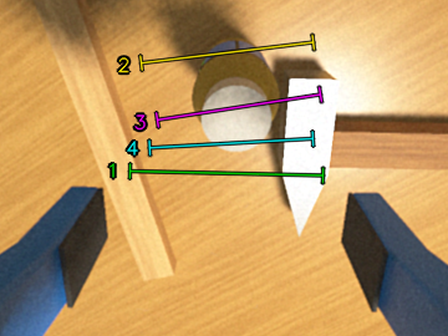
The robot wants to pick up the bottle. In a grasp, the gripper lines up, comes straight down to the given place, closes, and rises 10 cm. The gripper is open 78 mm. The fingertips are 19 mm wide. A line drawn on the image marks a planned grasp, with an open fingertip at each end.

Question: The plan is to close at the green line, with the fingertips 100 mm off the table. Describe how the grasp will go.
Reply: The fingers miss it, and close on air.
